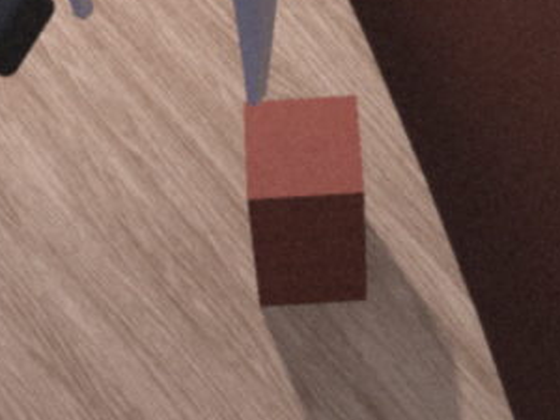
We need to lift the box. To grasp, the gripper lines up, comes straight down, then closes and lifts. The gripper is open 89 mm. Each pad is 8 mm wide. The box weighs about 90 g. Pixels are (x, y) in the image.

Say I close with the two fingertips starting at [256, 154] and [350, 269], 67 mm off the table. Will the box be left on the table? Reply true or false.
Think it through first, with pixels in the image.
Way in: a finger hits the box at [248, 120].
Answer: true
